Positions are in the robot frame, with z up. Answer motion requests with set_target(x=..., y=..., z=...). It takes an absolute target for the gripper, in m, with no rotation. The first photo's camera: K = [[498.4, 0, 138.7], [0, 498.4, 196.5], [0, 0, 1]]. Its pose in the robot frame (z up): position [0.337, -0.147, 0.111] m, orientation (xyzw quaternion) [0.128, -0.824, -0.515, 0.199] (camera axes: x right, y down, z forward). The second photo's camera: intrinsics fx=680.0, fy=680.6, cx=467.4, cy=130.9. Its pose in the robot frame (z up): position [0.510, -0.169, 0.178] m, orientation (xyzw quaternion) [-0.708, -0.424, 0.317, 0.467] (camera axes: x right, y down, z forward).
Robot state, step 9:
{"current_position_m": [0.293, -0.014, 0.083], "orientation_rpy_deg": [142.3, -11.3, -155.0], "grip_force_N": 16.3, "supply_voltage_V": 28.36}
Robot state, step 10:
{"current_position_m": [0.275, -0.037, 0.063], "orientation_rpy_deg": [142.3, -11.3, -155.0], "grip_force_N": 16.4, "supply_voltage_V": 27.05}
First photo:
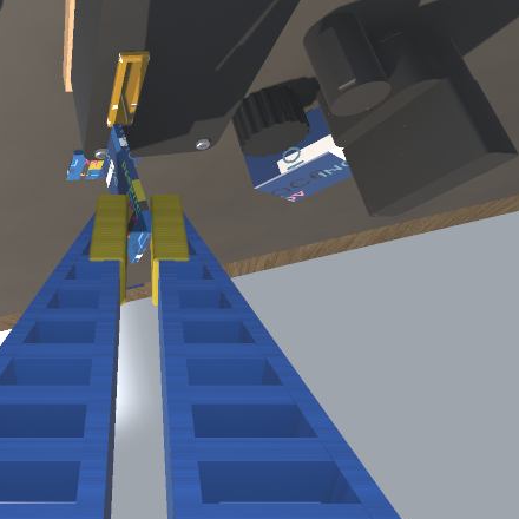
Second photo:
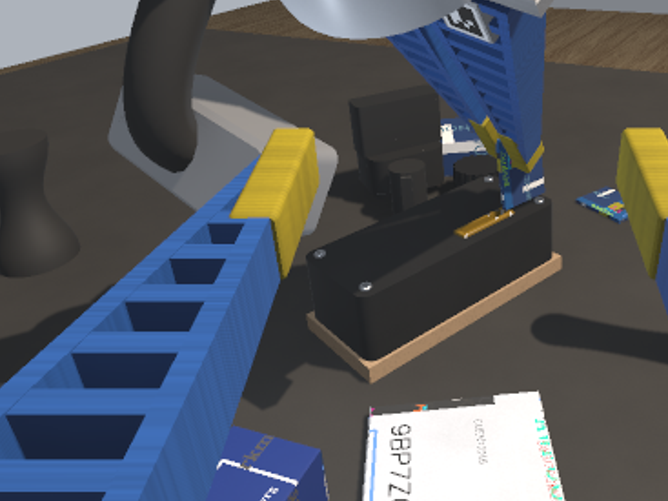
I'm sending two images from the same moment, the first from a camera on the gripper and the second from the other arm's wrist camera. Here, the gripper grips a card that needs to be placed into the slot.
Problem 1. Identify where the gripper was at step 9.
[0.293, -0.014, 0.083]
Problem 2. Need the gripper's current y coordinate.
-0.037 m
